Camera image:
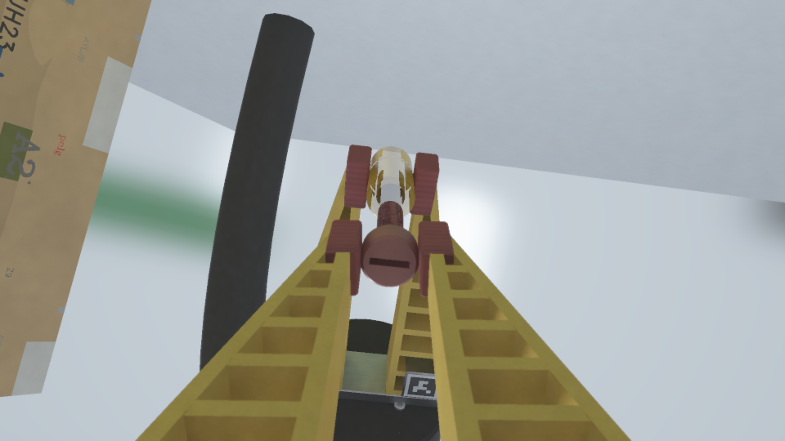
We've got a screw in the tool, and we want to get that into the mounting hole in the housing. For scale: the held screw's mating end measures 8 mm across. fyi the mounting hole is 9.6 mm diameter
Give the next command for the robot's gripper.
It's lined up and straight, so push it straight in.
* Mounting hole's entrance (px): [390, 198]
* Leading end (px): [390, 212]
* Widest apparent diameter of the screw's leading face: 25 px
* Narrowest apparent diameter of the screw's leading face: 23 px
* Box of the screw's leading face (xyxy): [378, 200, 402, 223]
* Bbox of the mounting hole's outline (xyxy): [376, 185, 405, 212]
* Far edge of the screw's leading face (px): [390, 223]
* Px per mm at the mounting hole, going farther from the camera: 2.8
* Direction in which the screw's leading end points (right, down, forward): [0.00, -0.40, 0.92]
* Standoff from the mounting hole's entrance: 11.4 mm
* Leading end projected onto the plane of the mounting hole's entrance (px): [390, 198]
